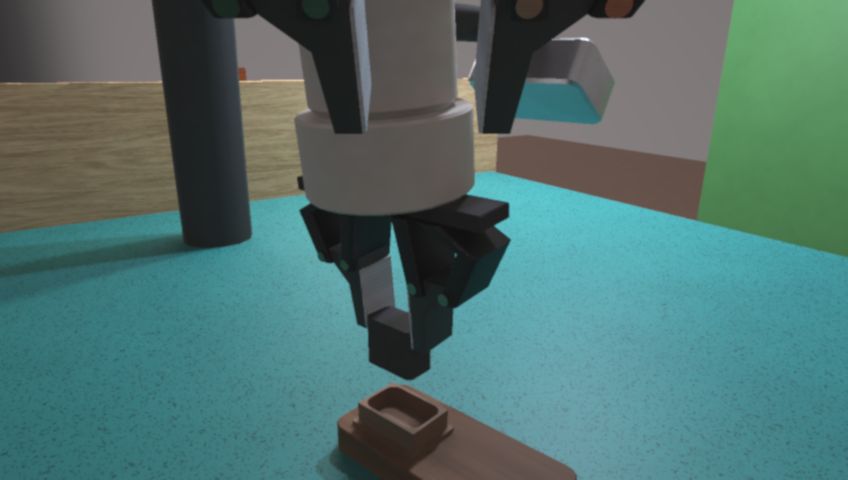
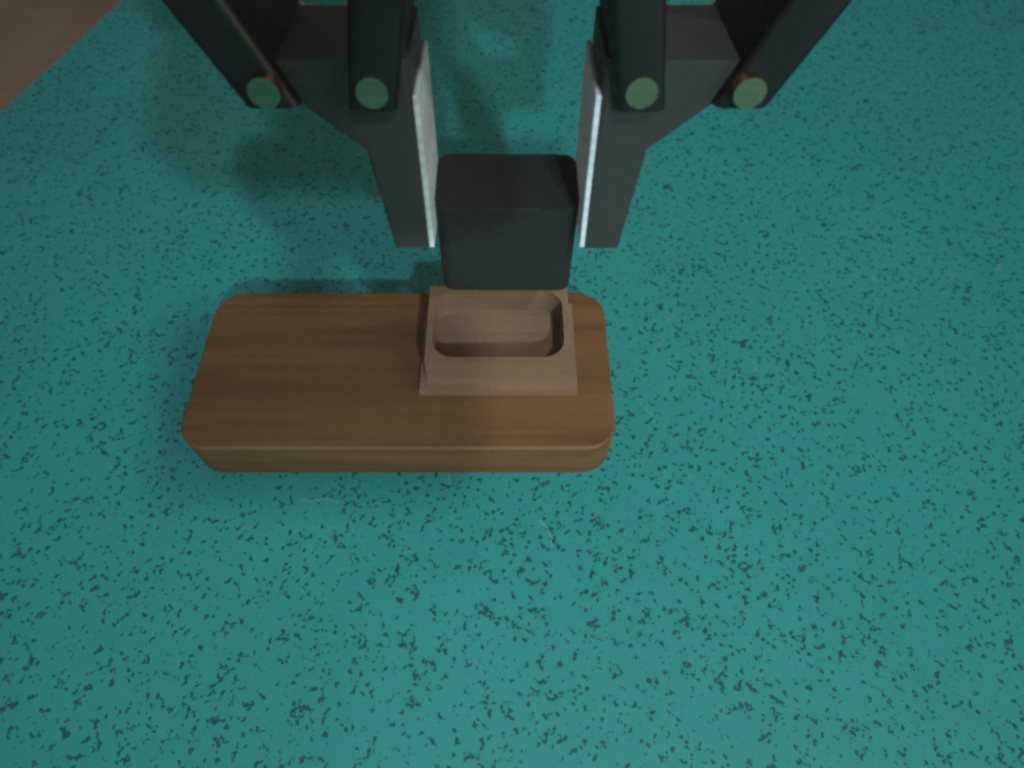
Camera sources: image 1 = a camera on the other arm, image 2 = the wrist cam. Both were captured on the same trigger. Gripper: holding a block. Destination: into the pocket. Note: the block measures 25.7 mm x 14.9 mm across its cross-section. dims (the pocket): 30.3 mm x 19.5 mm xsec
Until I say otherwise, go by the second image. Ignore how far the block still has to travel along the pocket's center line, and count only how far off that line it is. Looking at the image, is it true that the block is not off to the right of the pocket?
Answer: No
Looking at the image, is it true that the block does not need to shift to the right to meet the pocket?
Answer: Yes
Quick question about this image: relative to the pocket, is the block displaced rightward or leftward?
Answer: It's displaced rightward.
